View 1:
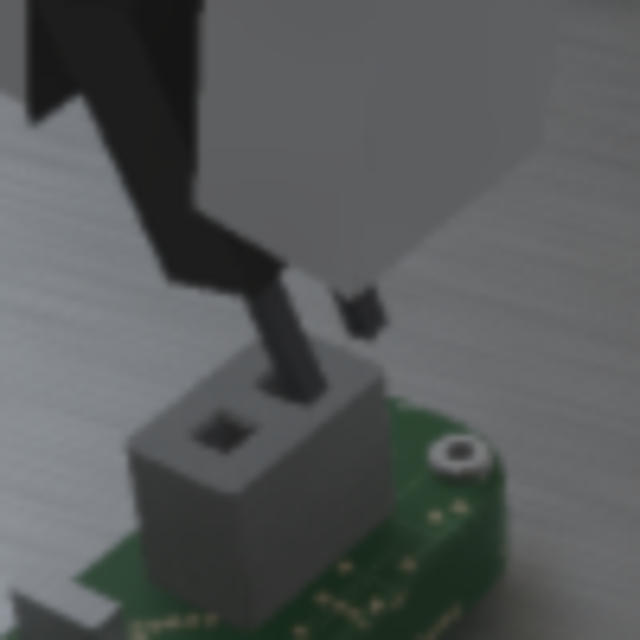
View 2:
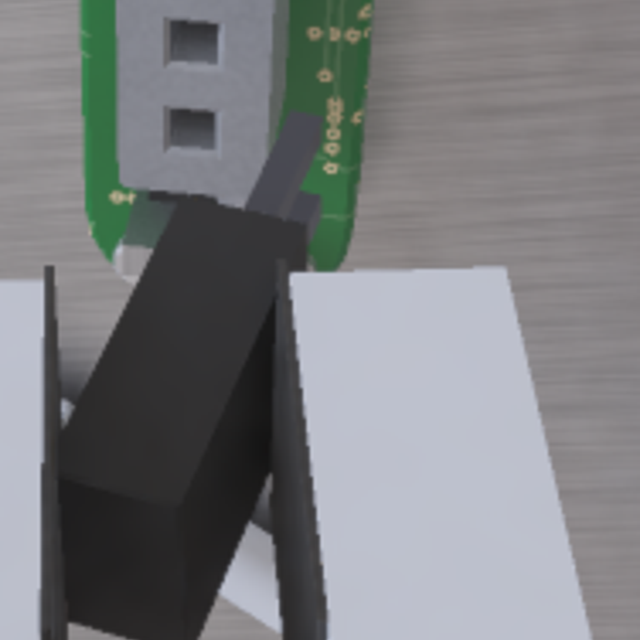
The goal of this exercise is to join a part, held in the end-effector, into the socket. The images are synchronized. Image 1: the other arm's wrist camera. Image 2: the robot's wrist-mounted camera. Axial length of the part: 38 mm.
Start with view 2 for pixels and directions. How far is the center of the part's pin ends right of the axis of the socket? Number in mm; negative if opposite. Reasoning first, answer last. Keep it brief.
Tip at (306, 165), socket at (193, 90)
Gap along the axis ≈ 8.2 mm
Pushed straight in, it lands at (317, 101)
Its miss has a component of 124.2 px right
Scale that way ≈ 13.05 px/mm
Offset = 124.2 / 13.05 = 9.5 mm
=> 9.5
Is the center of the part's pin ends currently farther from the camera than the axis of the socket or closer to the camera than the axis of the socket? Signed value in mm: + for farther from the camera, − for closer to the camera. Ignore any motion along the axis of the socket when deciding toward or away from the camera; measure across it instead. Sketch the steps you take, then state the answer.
View 2: tip at (306, 165), socket at (193, 90)
View 1: tip at (339, 362), socket at (255, 405)
Let g be the gap along the axis, d the offset away from view 2's camera, and s the offset to the right in view 2
s ≈ 9.5 mm
In view 2 it looks 3.3 mm out along the axis: 0.58 g + 0.82 d - 0.04 s = 3.3
In view 1 it looks 2.6 mm out along the axis: 0.8 g - 0.36 d - 0.47 s = 2.6
Solving: g = 8.2 mm, d = -1.3 mm
=> -1.3
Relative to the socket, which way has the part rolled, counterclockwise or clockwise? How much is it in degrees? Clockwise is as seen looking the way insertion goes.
counterclockwise, 1°
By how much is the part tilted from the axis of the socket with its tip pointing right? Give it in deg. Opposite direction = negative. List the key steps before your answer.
Tip at (306, 165)
30 mm back along its center line: (164, 471)
If it were straight, that would be at (258, 441)
The difference has a component of 84.6 px left
At about 15.38 px/mm, that's 84.6 / 15.38 = 5.5 mm
Its tail end leans asin(5.5 / 30) = 11° that way, so its tip points right
=> 11
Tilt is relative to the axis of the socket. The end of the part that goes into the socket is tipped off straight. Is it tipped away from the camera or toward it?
toward
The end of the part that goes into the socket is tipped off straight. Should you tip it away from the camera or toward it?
away
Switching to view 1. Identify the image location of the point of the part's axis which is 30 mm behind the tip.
(198, 30)
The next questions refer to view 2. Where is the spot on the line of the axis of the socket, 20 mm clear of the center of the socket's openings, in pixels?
(153, 250)
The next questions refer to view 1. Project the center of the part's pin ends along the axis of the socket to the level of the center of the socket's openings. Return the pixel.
(347, 447)
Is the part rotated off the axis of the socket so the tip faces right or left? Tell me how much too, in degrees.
right, 15°
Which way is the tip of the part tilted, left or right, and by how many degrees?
Right, 15 degrees
